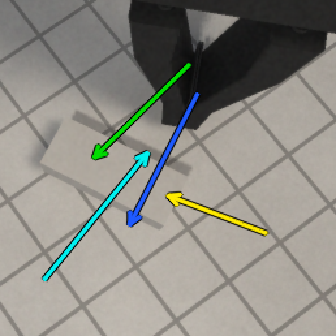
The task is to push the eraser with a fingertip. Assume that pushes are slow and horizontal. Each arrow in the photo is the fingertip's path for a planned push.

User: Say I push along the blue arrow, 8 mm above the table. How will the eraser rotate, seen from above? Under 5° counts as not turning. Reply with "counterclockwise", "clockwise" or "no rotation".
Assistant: clockwise
